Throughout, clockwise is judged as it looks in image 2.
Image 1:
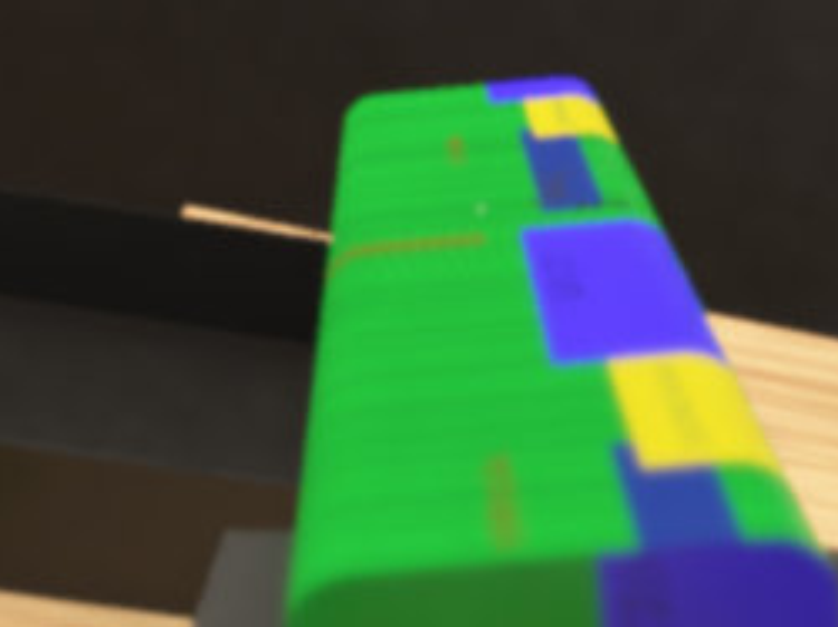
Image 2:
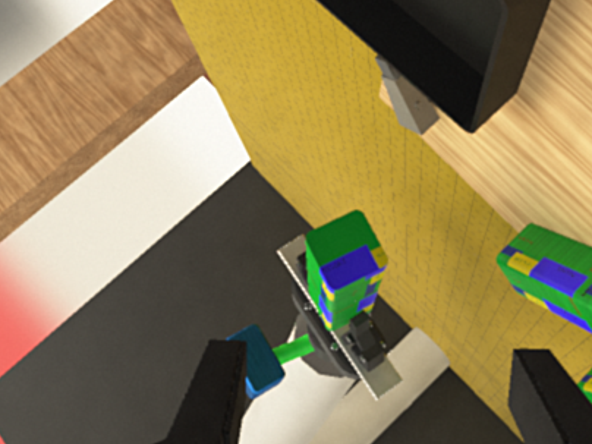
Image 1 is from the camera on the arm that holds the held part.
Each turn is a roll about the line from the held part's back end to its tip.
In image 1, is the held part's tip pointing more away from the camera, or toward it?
away

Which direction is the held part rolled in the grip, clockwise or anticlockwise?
clockwise
